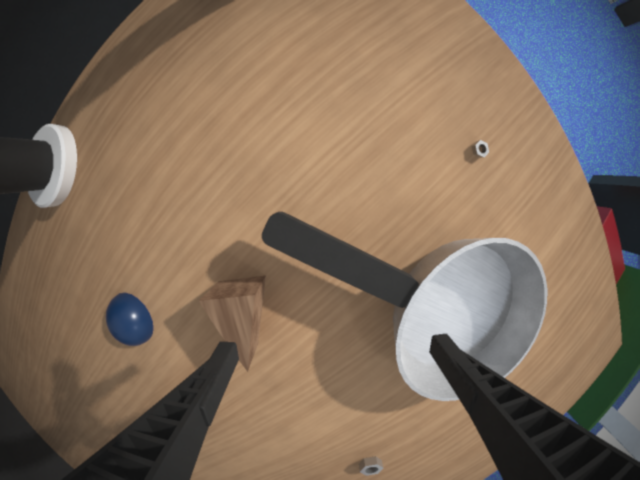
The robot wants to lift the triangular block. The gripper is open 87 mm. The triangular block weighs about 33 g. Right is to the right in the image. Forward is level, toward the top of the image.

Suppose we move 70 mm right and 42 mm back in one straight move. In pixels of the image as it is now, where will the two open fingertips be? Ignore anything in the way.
(383, 414) and (516, 384)

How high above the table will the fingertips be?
105 mm

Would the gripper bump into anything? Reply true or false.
false

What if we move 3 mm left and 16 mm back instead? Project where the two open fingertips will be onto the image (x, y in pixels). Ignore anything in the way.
(237, 378) and (419, 372)

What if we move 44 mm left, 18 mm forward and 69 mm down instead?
(201, 268) and (328, 267)

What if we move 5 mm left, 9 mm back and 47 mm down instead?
(250, 322) and (392, 318)

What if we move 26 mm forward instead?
(231, 299) and (438, 292)

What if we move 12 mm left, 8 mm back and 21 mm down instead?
(228, 341) and (391, 338)

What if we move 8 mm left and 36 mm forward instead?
(210, 274) and (423, 269)

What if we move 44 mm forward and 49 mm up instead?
(166, 305) and (517, 292)

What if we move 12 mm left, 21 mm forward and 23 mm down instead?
(222, 289) and (396, 286)
